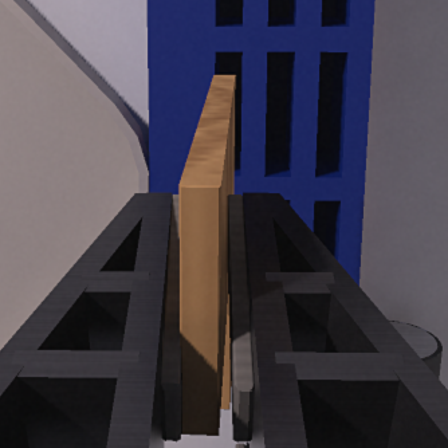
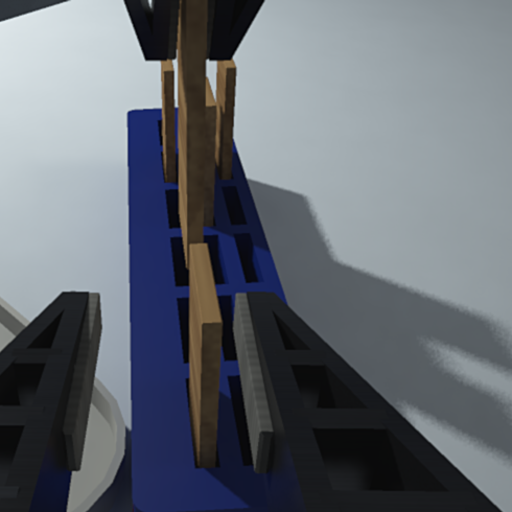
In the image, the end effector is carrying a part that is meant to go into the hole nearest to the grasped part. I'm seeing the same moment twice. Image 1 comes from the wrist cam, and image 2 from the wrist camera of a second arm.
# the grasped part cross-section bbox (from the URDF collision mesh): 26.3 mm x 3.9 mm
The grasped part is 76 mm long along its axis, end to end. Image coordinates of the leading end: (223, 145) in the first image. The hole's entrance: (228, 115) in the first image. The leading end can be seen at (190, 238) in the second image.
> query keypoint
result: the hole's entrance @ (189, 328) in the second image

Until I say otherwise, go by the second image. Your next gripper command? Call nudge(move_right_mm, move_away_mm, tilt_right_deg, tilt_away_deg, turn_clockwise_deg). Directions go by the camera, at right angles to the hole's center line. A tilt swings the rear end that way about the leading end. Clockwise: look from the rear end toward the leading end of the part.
nudge(0.0, -0.4, 0, 0, 0)
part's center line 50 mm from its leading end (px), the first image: (211, 230)
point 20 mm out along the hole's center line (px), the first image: (225, 133)
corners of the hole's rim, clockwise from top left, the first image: (215, 51), (242, 51), (240, 176), (214, 175)
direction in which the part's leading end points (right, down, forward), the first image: [0.08, -0.26, 0.96]
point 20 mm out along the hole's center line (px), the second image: (190, 275)
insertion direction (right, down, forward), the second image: [0.04, 0.78, 0.63]
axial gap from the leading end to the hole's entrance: 32.3 mm
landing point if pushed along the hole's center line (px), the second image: (189, 327)
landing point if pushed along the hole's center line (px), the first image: (228, 113)

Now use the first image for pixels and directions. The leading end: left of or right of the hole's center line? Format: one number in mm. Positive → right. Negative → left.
0.0
